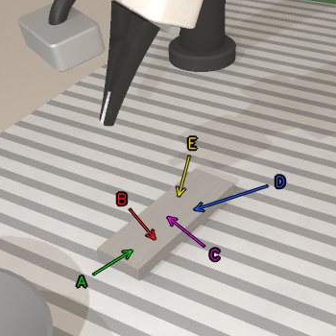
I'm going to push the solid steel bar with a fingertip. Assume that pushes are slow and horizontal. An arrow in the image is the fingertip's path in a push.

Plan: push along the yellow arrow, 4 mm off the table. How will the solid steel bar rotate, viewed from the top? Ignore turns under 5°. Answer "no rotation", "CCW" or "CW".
CW
